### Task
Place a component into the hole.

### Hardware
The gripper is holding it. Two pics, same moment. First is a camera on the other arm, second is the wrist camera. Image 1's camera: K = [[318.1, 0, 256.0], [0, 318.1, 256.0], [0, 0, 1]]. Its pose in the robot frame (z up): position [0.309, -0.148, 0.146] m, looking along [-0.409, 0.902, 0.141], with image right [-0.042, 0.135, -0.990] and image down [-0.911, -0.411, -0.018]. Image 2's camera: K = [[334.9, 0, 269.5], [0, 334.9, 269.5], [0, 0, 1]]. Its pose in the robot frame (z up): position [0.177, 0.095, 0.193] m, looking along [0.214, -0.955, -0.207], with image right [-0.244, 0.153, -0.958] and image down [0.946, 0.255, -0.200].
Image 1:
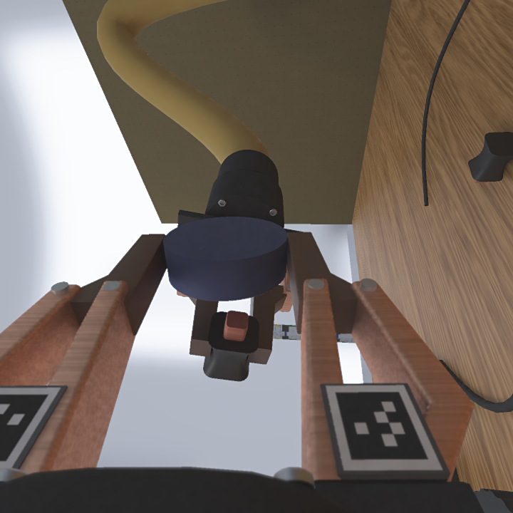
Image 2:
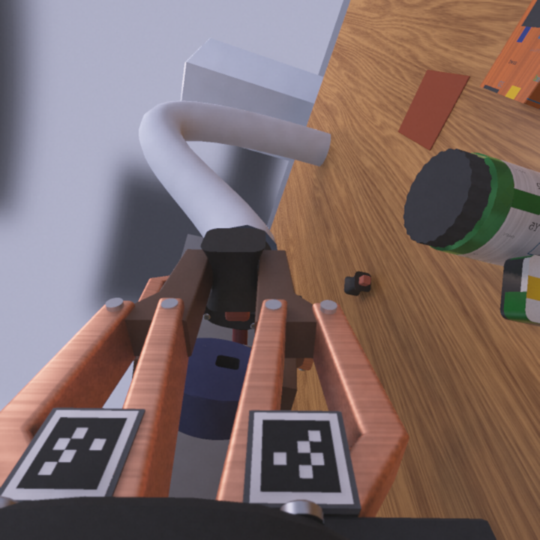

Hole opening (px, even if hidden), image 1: (235, 274)
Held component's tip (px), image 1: (237, 319)
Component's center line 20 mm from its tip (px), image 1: (231, 344)
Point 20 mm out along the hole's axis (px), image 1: (237, 314)
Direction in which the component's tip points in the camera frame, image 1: [0.19, -0.74, -0.65]
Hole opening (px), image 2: (227, 362)
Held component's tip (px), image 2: (238, 314)
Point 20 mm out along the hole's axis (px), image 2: (237, 319)
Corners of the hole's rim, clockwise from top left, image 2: (217, 354), (240, 358), (238, 370), (214, 366)
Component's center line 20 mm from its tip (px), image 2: (236, 272)
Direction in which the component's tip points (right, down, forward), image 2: [-0.01, 0.87, 0.50]
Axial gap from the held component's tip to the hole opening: 22.0 mm
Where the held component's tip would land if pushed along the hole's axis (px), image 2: (228, 361)
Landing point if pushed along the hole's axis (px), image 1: (235, 274)
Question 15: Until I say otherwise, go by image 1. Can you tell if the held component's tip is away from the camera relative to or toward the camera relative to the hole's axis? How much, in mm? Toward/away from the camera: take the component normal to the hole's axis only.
Toward, 0.7 mm
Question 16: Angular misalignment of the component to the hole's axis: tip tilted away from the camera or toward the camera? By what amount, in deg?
Toward, 17.8°
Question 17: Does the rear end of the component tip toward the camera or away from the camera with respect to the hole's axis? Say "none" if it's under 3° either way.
Away
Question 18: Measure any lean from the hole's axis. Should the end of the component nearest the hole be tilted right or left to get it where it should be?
left
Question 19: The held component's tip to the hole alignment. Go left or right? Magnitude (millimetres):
0.0 mm
